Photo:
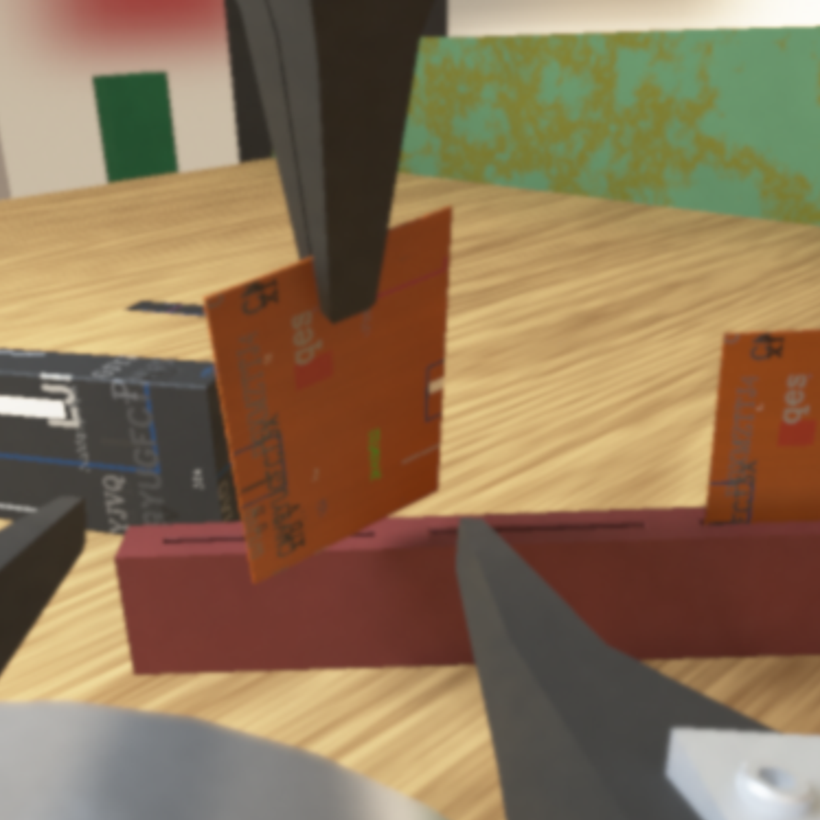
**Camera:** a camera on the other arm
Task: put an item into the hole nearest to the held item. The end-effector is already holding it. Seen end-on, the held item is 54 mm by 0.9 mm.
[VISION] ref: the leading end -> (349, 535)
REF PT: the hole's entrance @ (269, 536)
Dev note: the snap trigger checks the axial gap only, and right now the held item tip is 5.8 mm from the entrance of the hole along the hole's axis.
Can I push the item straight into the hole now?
No. Swing the item's back end 21° away from the camera, pivoting on its leading end. Turn it 32° clockwise, as seen from its back end. Move the item 21 mm left and 13 mm away from the camera. Then guide it straight in.
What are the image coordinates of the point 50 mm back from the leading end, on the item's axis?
(342, 389)
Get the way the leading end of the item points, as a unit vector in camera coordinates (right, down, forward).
[0.03, 0.73, 0.68]
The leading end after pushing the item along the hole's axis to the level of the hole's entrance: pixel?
(351, 555)
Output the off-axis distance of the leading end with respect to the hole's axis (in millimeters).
24 mm
